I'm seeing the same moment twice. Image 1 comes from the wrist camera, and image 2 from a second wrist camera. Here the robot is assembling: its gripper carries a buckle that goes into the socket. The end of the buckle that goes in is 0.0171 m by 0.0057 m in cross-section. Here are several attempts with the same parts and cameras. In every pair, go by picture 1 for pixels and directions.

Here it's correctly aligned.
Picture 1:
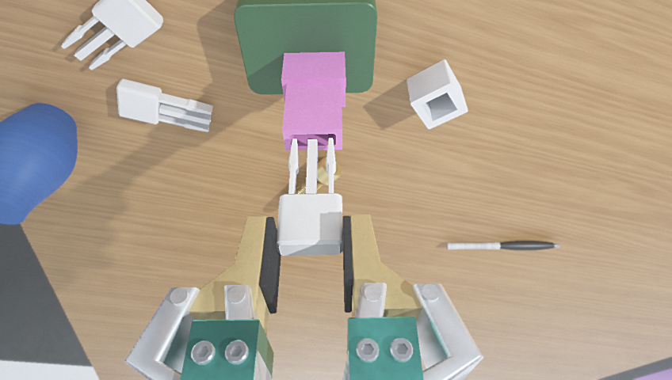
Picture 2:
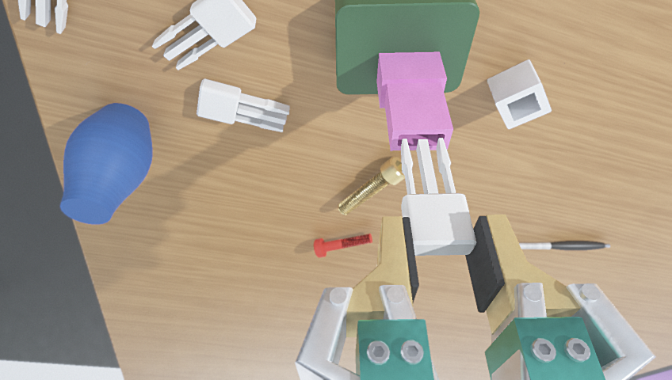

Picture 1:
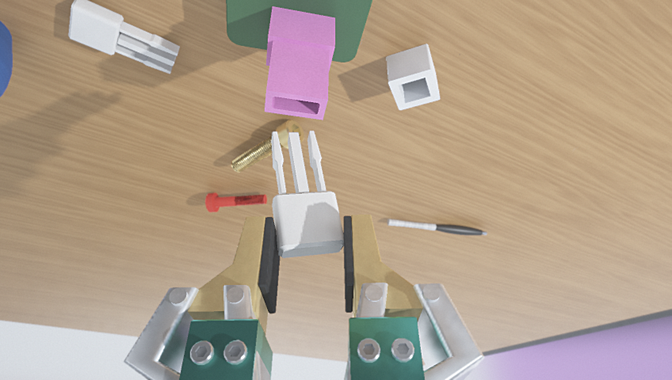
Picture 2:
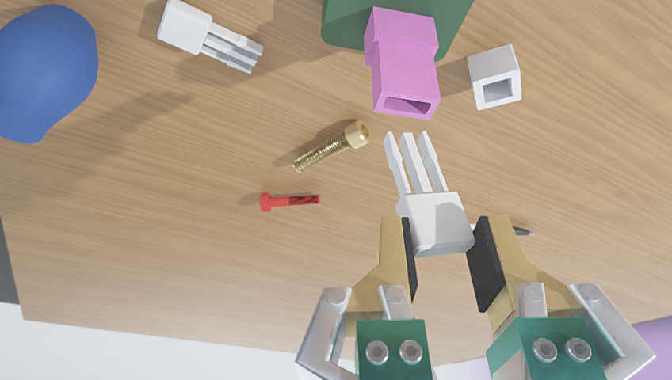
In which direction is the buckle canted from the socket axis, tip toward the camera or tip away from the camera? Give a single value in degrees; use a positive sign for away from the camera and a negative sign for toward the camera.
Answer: -1

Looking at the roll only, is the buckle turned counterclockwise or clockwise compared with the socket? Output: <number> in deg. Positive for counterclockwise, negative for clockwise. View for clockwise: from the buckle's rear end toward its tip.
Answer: 0

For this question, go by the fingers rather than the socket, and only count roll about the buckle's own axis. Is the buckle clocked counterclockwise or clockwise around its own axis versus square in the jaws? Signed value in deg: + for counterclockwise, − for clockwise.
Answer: -12

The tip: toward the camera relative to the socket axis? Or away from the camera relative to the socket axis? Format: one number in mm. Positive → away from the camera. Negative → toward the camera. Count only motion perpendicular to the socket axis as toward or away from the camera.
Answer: 5.3
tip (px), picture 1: (292, 136)
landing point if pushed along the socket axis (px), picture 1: (294, 115)

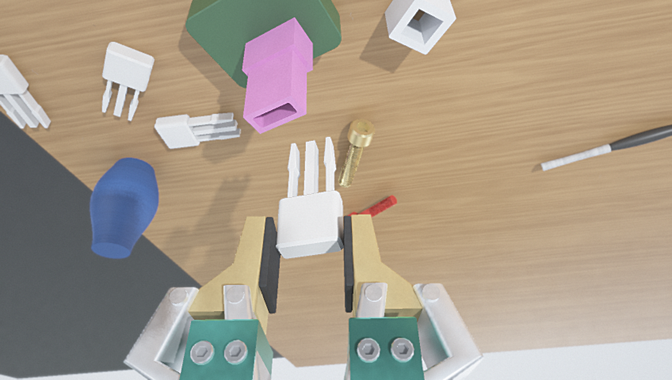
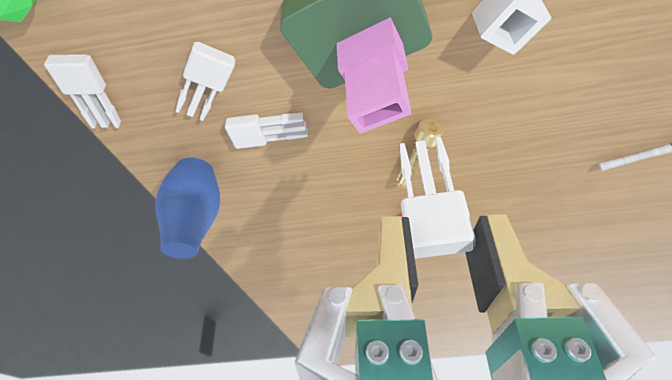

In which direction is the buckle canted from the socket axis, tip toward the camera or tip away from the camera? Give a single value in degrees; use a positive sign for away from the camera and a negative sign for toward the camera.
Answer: 4

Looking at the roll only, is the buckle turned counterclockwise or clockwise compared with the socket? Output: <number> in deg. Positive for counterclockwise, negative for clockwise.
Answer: -15

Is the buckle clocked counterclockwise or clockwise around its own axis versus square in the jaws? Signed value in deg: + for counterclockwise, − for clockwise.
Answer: 13

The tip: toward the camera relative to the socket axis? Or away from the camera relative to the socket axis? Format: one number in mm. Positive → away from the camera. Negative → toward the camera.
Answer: 1.6
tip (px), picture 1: (312, 145)
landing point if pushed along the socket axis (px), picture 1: (312, 120)

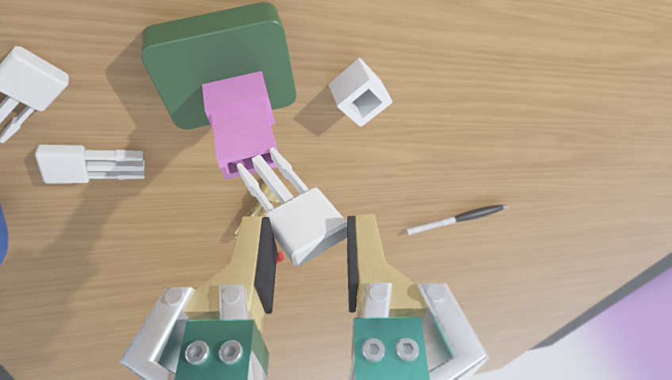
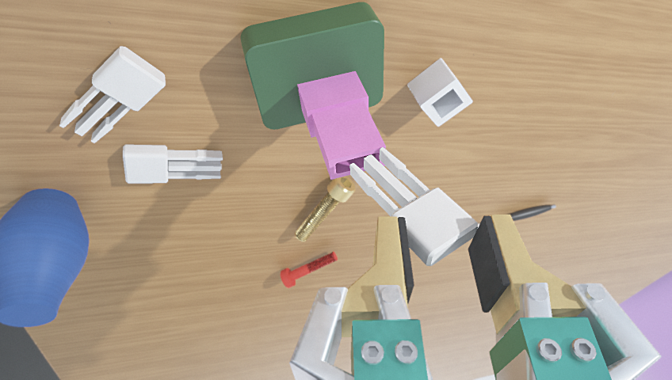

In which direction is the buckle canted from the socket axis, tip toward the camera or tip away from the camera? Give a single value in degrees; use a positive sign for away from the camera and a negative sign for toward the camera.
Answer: 3

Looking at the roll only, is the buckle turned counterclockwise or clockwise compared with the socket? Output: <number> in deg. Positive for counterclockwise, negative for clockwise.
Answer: -2

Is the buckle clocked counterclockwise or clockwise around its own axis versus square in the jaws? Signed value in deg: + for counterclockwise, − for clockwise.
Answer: 2

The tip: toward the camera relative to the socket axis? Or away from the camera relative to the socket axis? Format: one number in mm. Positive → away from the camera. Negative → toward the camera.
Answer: -3.3
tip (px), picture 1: (256, 161)
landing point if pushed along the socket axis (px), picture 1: (255, 156)

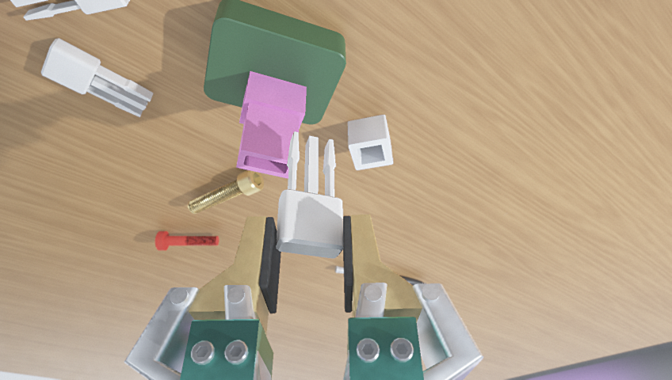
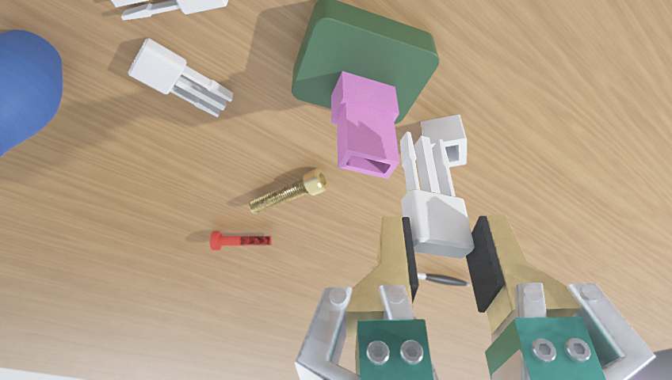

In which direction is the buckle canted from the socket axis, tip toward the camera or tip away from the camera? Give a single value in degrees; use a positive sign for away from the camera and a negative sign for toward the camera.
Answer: -2

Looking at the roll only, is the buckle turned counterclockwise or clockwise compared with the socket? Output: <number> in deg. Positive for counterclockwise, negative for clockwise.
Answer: 1

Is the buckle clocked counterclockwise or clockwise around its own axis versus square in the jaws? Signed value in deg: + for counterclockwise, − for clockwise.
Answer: -20

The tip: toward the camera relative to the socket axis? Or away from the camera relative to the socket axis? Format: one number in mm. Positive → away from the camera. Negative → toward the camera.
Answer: -16.7
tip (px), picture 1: (311, 140)
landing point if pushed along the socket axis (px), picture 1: (311, 139)

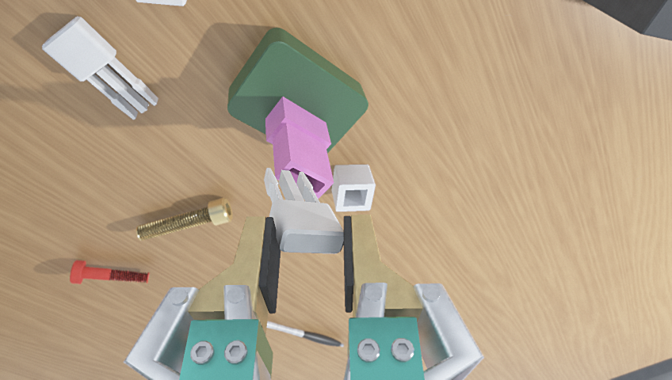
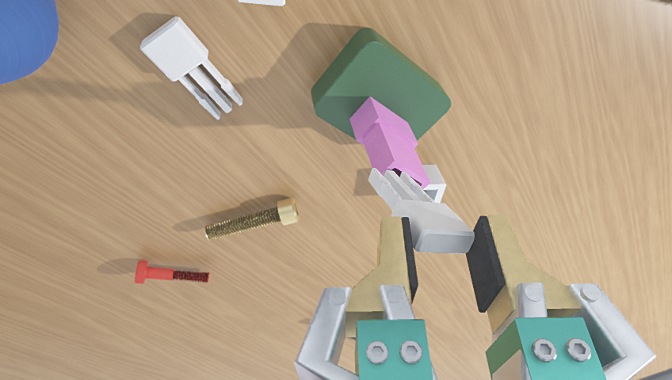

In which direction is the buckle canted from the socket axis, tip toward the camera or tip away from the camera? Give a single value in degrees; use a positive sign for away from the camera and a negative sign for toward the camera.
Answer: 11

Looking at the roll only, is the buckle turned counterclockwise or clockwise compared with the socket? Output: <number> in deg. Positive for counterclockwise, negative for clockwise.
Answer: 20

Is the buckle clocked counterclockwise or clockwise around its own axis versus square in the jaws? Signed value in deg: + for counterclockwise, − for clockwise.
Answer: -17

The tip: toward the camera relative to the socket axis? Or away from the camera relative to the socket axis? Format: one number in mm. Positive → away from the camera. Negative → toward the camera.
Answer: -6.4
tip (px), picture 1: (283, 176)
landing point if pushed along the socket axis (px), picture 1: (283, 171)
